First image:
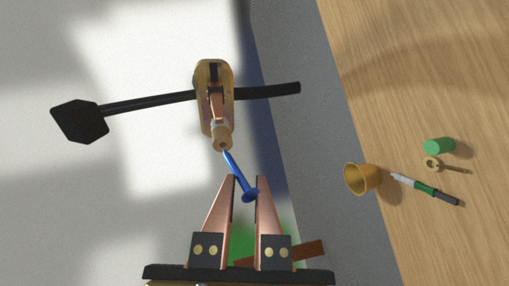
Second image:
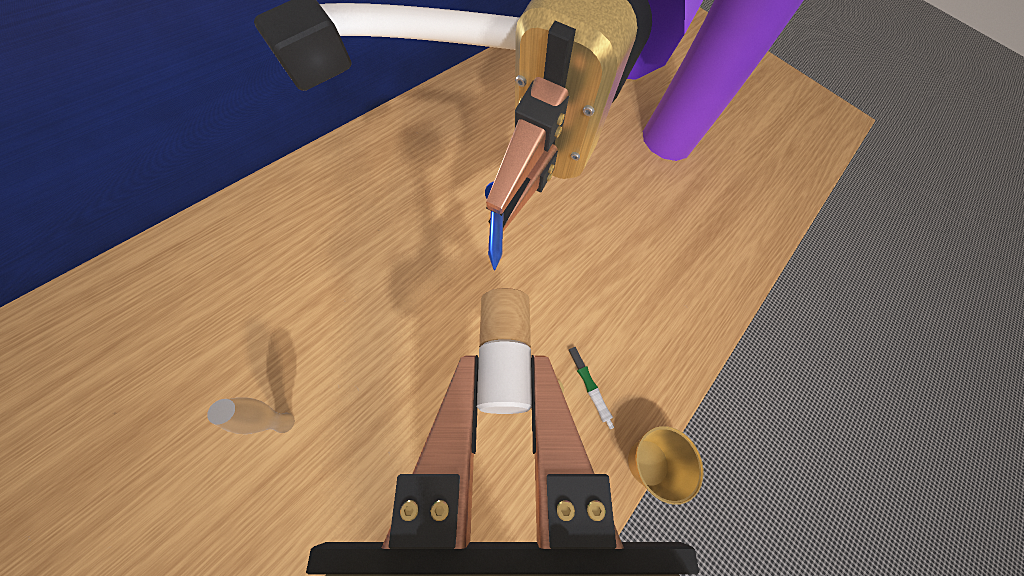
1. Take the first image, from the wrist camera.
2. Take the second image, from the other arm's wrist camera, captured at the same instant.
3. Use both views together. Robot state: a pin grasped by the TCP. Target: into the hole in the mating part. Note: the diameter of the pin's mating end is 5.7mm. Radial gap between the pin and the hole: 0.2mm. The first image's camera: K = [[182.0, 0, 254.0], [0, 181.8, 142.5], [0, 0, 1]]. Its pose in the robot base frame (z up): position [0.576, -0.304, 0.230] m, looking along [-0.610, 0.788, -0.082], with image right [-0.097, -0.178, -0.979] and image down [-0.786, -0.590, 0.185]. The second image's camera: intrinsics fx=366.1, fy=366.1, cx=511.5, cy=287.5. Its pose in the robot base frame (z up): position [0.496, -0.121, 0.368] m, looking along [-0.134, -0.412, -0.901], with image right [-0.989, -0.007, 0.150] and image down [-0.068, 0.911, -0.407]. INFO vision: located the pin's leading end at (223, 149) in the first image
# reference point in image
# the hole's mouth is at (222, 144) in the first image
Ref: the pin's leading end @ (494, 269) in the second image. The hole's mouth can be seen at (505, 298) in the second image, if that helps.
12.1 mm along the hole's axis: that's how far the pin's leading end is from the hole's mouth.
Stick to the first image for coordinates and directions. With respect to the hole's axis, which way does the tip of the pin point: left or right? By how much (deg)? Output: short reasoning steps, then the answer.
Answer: Tip at (223, 149)
50 mm back along its center line: (250, 195)
If it were straight, that would be at (230, 200)
The difference has a component of 20.3 px right
At about 1.65 px/mm, that's 20.3 / 1.65 = 12.3 mm
Its tail end leans asin(12.3 / 50) = 14° that way, so its tip points left
So: Left, 14°
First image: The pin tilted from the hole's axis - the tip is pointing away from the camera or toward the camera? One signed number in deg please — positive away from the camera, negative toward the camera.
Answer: -1
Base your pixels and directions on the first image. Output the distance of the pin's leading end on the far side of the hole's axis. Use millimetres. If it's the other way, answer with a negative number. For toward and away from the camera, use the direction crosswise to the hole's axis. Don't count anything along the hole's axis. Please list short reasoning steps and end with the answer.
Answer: The first image: tip at (223, 149), hole at (222, 144)
The second image: tip at (494, 269), hole at (505, 298)
Let g be the gap along the axis, d the offset away from the first image's camera, and s the offset to the right in the first image
s ≈ -0.1 mm
In the first image it looks 3.7 mm out along the axis: 0.59 g + 0.8 d = 3.7
In the second image it looks 11.1 mm out along the axis: 0.9 g - 0.02 d - 0.43 s = 11.1
Solving: g = 12.2 mm, d = -4.4 mm
So: -4.4
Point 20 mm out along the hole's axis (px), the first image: (225, 159)
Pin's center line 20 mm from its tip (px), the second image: (496, 235)
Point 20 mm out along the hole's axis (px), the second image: (505, 252)
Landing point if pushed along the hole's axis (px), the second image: (493, 298)
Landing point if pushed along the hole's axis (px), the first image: (222, 140)
